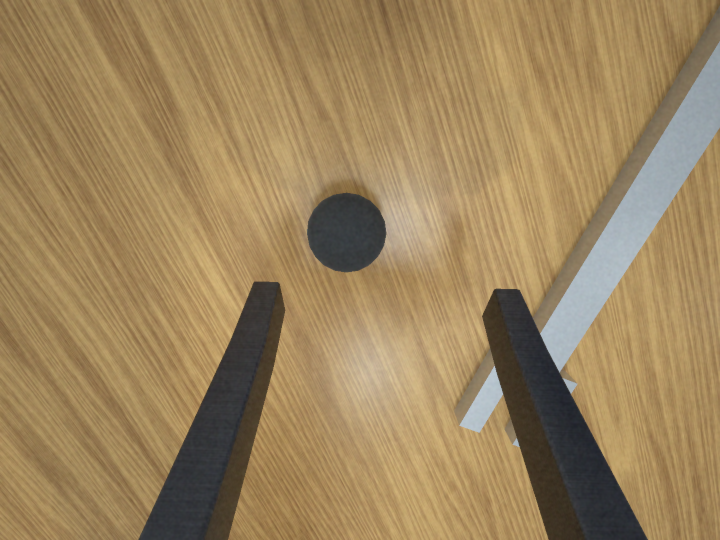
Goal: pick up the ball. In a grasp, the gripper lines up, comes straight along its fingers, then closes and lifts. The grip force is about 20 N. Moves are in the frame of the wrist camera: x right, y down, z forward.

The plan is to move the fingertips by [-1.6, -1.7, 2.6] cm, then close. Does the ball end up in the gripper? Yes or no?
No

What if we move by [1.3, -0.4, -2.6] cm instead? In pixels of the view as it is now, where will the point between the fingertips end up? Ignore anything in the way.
[434, 294]

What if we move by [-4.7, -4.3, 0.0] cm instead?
[261, 186]
